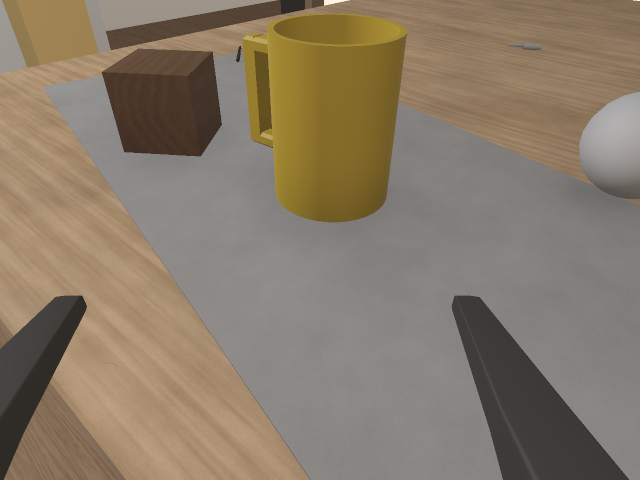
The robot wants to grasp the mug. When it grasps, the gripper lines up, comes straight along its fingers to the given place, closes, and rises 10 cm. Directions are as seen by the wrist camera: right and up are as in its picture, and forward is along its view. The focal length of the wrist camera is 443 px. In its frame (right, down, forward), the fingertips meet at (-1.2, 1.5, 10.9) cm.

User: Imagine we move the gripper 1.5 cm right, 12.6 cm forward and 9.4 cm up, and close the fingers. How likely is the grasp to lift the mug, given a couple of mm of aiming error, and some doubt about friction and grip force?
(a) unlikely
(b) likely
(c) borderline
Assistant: c

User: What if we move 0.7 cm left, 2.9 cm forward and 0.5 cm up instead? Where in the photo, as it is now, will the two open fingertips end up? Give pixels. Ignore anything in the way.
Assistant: (111, 271) and (401, 272)
